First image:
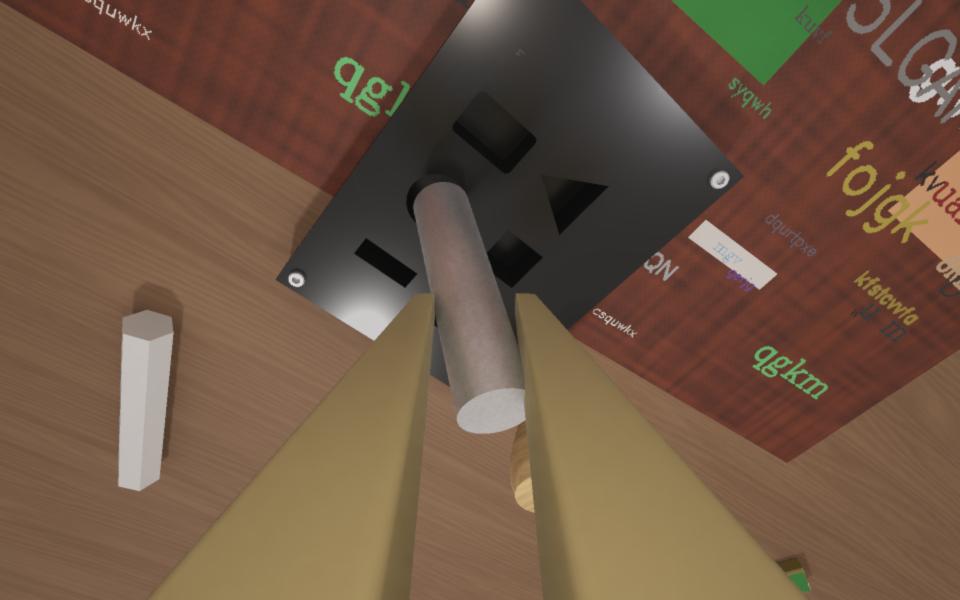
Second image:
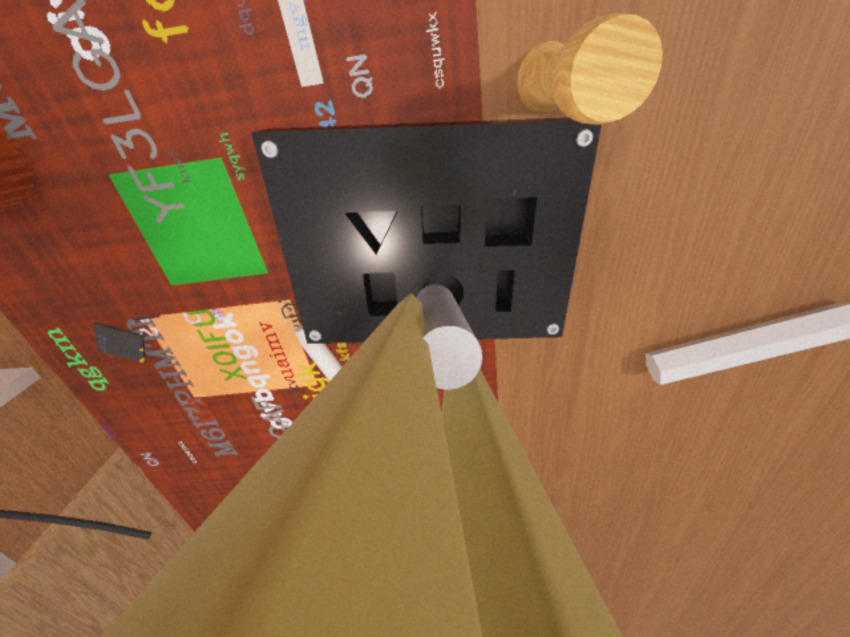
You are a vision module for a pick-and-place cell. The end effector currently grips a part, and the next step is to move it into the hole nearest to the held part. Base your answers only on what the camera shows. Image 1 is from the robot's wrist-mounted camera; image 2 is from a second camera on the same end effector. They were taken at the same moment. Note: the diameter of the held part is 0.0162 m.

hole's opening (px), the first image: (436, 203)
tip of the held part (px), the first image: (441, 205)
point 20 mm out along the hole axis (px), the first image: (431, 230)
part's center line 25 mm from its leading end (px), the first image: (456, 262)
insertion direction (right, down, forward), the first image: [0.00, -0.53, 0.85]
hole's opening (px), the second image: (442, 293)
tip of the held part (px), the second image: (435, 303)
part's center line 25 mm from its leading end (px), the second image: (438, 316)
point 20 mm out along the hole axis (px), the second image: (443, 316)
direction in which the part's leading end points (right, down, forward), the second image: [-0.04, -0.25, 0.97]
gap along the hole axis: 9 mm
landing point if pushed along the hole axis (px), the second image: (435, 293)
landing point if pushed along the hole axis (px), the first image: (442, 195)
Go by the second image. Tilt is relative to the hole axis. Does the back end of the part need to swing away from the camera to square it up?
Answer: Yes
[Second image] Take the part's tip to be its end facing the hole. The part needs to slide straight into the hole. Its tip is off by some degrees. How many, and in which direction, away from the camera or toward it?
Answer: 18.0 degrees, away from the camera.
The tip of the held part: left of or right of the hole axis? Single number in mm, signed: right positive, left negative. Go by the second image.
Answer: -3
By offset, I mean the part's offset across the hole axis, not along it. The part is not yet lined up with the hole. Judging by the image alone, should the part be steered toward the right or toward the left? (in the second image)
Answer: Toward the right
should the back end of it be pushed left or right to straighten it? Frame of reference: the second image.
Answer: left
